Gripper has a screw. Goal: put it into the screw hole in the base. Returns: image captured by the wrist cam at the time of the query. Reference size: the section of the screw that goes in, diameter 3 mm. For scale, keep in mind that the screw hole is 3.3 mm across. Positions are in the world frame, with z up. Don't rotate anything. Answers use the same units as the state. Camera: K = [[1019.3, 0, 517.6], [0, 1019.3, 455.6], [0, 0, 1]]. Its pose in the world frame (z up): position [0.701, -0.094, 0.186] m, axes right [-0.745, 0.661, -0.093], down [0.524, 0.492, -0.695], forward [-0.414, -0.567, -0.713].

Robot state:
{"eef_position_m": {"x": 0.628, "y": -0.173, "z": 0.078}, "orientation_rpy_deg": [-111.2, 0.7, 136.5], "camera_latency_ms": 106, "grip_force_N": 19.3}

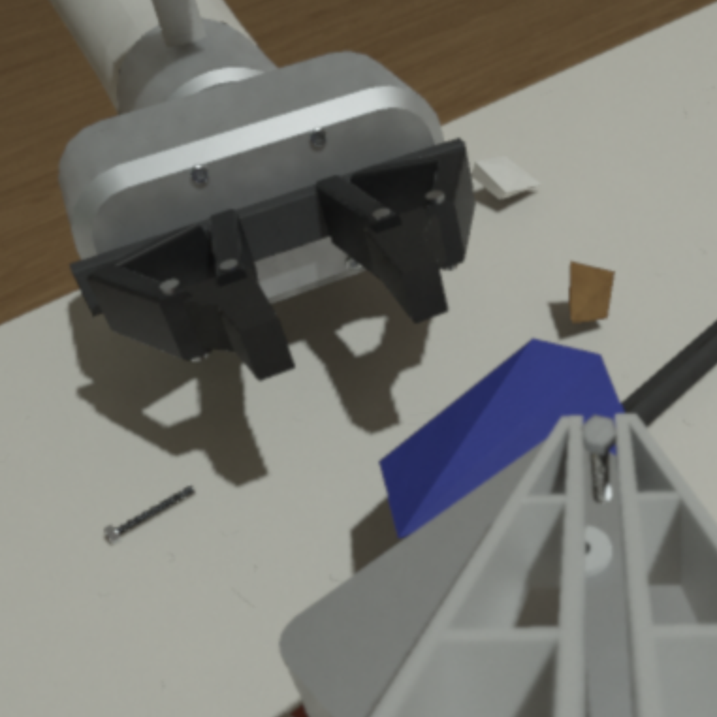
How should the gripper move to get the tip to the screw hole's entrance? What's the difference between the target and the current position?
{"x": 0.004, "y": -0.001, "z": -0.010}
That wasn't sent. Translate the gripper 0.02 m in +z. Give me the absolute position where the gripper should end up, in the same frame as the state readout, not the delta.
{"x": 0.628, "y": -0.173, "z": 0.098}
